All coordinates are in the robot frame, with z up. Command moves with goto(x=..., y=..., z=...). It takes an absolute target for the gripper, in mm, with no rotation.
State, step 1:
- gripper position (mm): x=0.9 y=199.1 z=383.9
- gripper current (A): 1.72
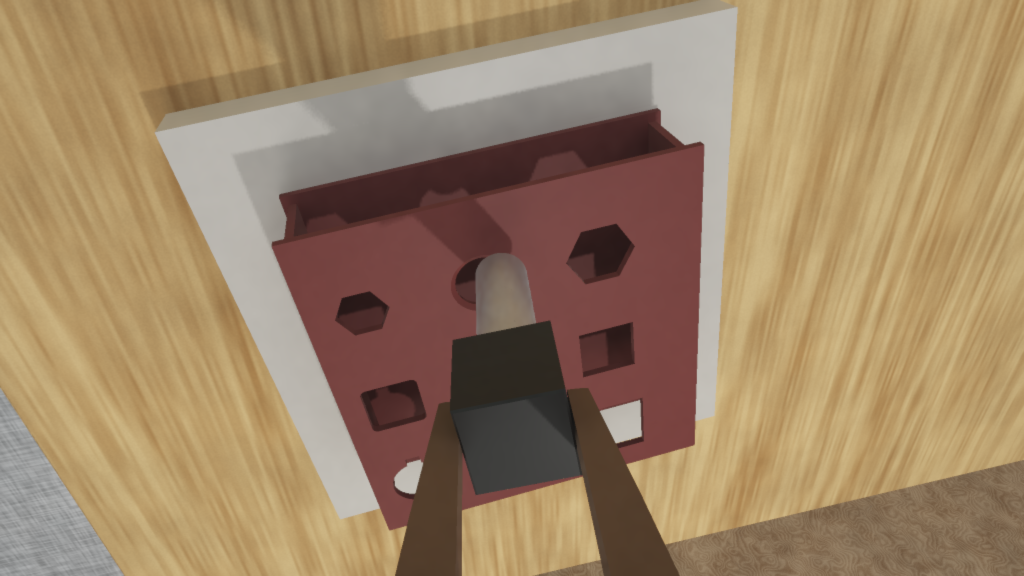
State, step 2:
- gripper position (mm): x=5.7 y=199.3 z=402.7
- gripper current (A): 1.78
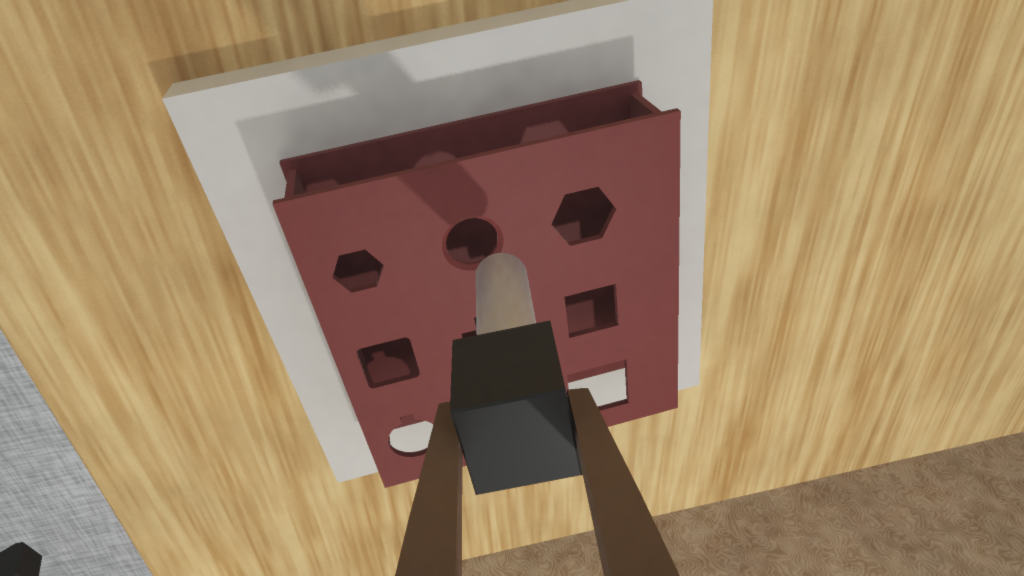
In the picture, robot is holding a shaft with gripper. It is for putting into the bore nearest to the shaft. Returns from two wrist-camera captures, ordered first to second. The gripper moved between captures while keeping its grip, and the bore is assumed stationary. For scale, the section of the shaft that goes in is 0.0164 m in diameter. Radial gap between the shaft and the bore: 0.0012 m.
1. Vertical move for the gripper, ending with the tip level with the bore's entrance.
goto(x=5.7, y=199.3, z=374.2)
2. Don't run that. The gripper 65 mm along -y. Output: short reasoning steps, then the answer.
Now at x=5.7 y=199.3 z=402.7
Move by x=0.0 y=-65.0 z=0.0
x: 5.7 + 0.0 = 5.7
y: 199.3 - 65.0 = 134.3
z: 402.7 + 0.0 = 402.7
Final answer: goto(x=5.7, y=134.3, z=402.7)
